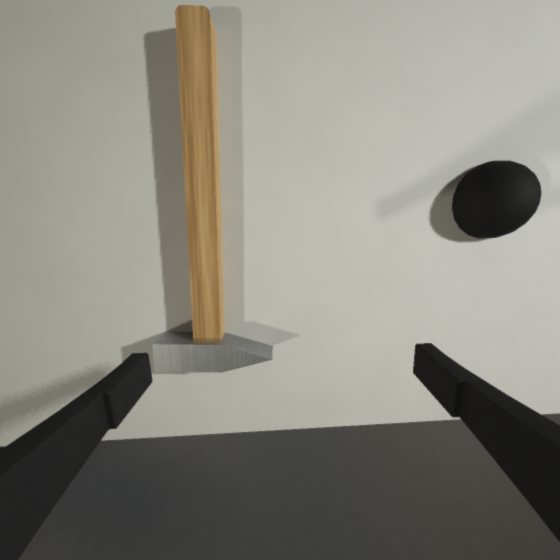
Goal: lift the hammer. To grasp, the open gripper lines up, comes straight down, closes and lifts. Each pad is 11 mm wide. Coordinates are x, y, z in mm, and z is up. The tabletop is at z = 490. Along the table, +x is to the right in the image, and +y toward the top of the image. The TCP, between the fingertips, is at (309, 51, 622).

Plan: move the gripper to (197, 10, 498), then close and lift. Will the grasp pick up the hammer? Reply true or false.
false
